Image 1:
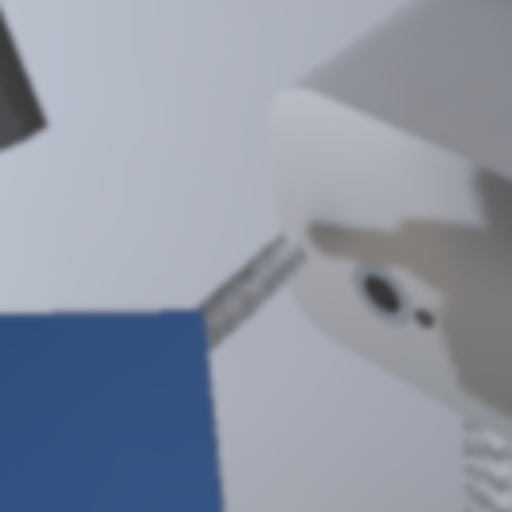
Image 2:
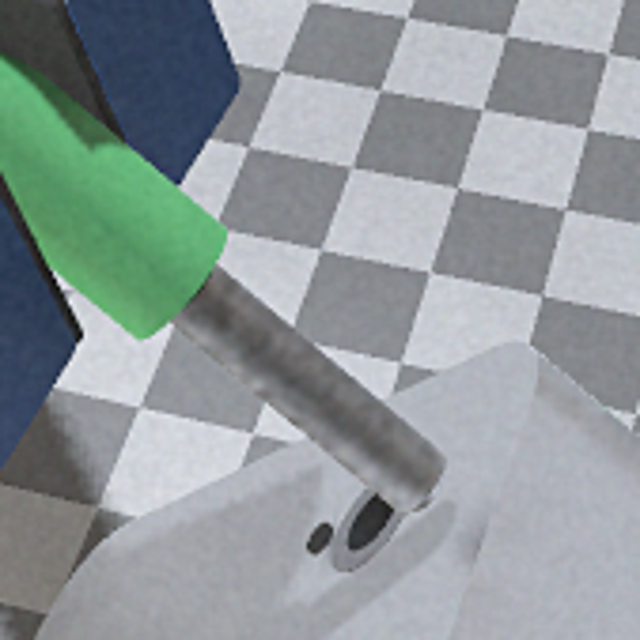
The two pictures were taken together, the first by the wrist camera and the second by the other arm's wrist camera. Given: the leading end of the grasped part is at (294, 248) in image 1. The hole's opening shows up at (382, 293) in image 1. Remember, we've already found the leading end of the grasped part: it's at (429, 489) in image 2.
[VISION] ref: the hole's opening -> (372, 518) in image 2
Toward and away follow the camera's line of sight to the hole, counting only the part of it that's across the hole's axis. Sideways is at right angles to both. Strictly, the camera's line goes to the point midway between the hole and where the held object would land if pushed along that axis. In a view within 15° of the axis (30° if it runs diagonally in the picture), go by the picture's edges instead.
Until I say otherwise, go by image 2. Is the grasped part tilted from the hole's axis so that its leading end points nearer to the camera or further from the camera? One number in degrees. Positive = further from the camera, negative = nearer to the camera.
-2
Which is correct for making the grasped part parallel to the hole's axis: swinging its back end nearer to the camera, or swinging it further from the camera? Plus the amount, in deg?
2° nearer
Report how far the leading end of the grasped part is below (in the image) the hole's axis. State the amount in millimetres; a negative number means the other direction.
-3.2
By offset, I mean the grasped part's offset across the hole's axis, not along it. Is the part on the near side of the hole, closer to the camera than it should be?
Yes
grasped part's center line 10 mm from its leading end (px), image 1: (225, 309)
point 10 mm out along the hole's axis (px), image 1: (311, 353)
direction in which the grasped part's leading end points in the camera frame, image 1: [0.71, -0.52, 0.47]
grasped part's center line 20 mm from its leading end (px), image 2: (153, 259)
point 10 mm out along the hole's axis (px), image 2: (243, 414)
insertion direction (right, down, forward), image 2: [0.74, 0.65, 0.16]
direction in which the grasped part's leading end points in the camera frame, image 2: [0.75, 0.66, 0.12]
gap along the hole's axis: 2.0 mm
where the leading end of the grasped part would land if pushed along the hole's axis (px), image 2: (455, 511)
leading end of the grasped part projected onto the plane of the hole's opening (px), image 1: (308, 237)
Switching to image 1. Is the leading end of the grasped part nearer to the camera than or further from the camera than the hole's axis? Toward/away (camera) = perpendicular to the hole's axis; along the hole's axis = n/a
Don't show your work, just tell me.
further
